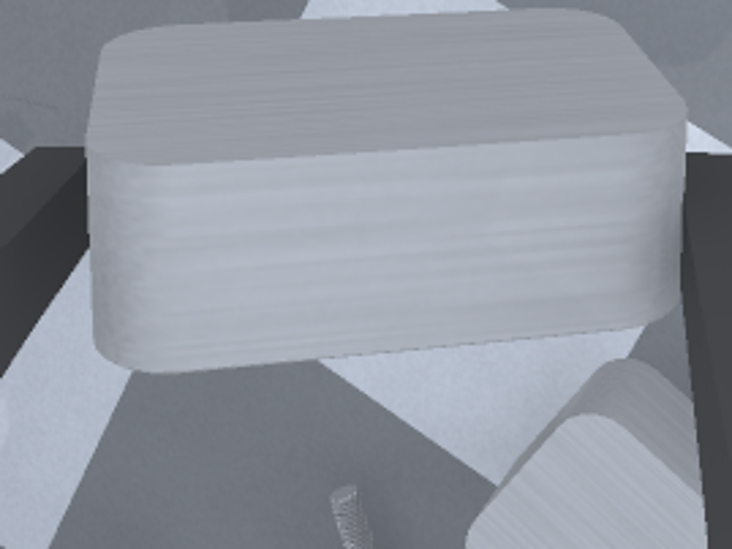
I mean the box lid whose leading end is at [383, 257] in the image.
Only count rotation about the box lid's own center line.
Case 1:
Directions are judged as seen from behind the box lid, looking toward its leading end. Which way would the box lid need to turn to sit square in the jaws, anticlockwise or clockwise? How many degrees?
14° clockwise

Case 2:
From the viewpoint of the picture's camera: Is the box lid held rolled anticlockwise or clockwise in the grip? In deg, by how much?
14° anticlockwise
